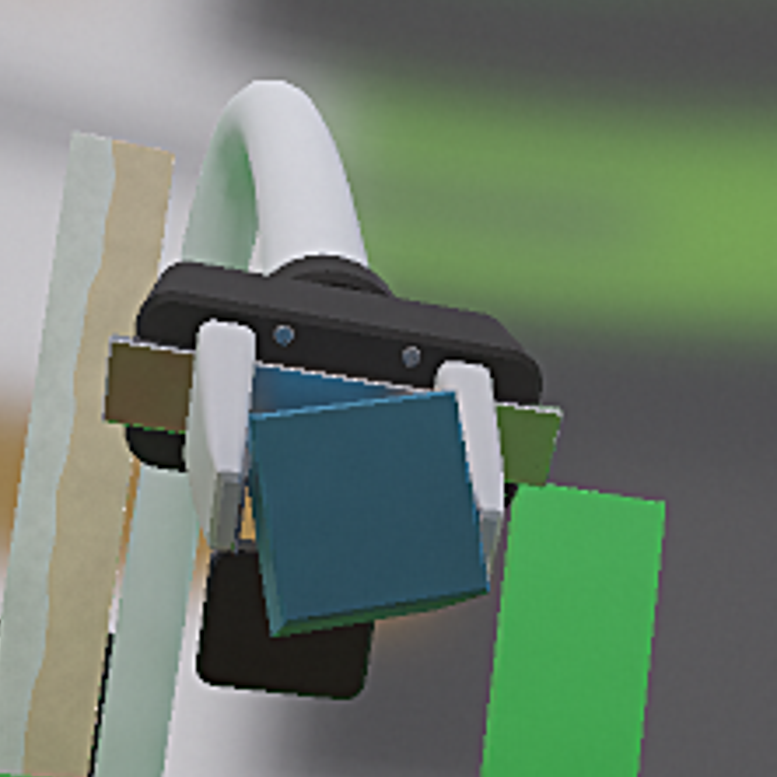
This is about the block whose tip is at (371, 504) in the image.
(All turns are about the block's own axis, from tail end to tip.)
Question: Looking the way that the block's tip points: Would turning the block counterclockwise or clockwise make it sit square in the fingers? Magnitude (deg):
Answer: Counterclockwise, 16°
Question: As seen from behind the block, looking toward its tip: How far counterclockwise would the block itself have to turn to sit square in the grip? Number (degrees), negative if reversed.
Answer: 16
